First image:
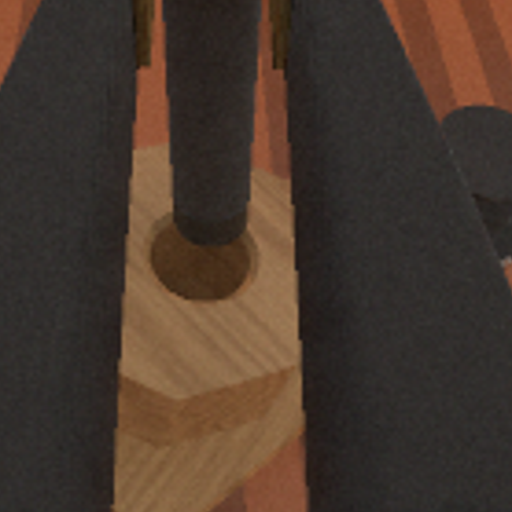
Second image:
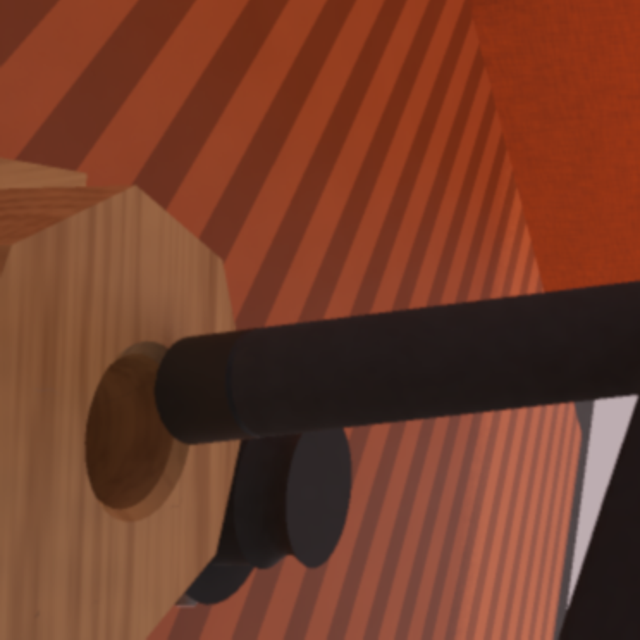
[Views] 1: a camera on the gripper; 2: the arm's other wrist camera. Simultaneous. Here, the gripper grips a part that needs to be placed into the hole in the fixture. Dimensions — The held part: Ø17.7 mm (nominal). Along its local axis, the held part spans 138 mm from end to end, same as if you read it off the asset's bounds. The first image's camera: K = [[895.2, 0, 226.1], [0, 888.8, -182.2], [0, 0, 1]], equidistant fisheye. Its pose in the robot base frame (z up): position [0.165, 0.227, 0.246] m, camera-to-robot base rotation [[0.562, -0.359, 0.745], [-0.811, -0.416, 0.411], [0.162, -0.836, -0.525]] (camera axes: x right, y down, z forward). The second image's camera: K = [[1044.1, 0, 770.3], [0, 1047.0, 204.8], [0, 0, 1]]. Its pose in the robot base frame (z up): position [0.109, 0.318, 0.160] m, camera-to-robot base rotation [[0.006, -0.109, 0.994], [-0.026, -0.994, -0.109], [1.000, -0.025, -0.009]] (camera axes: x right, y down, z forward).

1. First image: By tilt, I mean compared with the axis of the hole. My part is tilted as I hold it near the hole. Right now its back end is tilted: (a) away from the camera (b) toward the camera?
b
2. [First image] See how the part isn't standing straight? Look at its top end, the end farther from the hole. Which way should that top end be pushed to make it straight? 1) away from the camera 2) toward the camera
1
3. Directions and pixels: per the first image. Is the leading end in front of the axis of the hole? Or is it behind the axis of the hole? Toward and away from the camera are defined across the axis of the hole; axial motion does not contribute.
Behind
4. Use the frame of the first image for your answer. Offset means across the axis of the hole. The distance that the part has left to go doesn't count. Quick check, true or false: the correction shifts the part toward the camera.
True
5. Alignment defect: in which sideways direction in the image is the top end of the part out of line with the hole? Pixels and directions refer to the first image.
Left
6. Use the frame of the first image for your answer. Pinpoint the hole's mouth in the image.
(201,254)
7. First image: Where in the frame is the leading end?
(210,218)
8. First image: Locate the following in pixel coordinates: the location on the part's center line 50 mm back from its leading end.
(211,88)
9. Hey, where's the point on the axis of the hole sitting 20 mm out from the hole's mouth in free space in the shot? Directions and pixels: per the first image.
(214,211)
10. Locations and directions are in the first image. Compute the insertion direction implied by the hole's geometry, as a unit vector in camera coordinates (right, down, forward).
[-0.16, 0.84, 0.52]
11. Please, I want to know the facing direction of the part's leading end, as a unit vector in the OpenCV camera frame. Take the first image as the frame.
[-0.01, 0.84, 0.54]
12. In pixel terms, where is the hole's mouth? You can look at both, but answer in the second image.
(143,429)
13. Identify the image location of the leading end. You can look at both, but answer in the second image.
(188,390)
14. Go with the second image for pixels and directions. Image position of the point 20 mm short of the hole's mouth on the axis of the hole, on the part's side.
(269,427)
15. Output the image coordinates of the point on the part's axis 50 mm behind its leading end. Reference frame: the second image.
(477,356)
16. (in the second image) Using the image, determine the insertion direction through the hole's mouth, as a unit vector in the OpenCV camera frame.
[-1.00, 0.03, 0.01]
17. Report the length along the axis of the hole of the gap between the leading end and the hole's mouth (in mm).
2.6 mm
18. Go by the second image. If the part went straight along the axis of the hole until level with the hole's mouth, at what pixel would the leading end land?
(172,391)
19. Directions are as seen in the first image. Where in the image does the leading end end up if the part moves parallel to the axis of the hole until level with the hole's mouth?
(209,223)
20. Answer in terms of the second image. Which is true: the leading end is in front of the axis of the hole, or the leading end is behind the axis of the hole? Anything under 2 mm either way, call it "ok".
Behind
